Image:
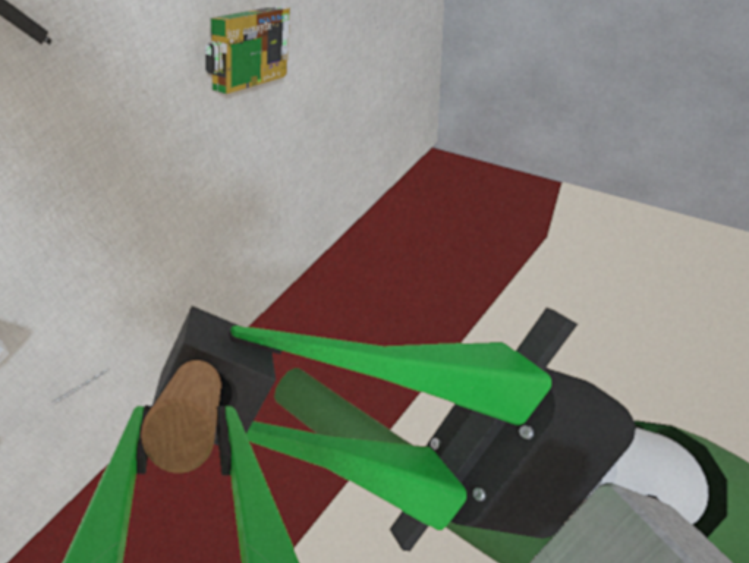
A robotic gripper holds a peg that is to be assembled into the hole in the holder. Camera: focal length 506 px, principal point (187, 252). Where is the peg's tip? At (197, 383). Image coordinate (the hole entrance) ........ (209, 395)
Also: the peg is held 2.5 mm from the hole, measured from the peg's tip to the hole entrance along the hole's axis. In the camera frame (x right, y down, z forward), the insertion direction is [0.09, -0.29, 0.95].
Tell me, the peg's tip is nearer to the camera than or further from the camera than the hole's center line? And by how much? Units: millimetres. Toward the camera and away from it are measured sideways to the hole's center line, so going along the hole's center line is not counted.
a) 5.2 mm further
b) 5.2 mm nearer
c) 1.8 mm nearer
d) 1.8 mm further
b

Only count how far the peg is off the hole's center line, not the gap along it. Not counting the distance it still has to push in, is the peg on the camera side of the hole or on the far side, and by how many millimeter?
On the camera side, 5.2 mm.

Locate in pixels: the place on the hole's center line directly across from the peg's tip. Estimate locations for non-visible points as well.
(208, 399)

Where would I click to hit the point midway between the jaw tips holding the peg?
(184, 413)

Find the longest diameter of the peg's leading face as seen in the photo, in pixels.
42 px

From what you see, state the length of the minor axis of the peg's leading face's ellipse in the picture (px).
41 px

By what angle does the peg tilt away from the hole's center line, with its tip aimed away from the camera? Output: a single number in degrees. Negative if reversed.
21

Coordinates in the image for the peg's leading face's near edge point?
(199, 363)

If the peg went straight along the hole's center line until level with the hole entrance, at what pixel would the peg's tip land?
(197, 379)
